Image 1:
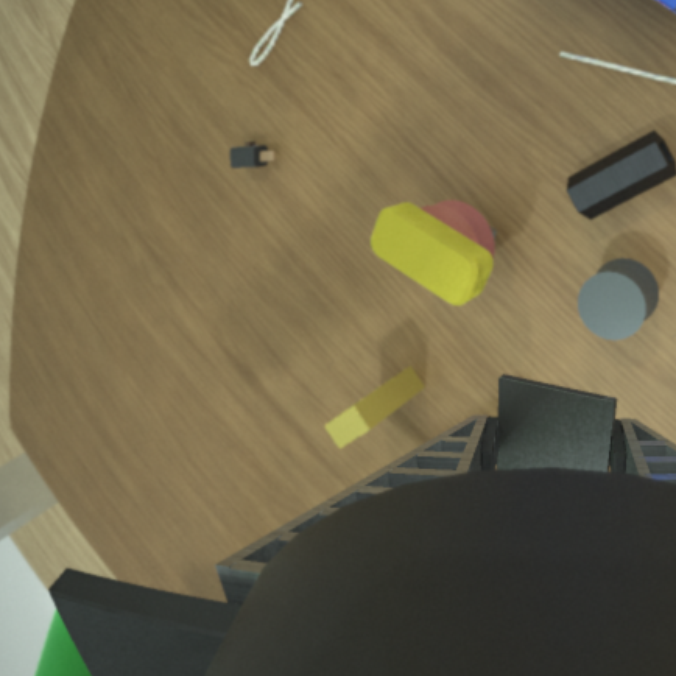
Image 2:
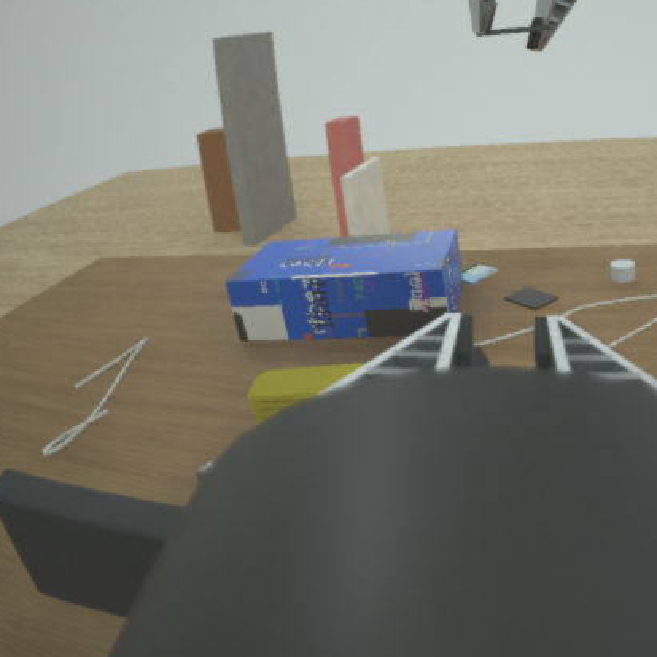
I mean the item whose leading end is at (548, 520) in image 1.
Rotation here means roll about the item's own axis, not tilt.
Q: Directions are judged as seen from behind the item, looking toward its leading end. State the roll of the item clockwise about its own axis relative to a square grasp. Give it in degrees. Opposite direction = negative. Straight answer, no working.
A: 20
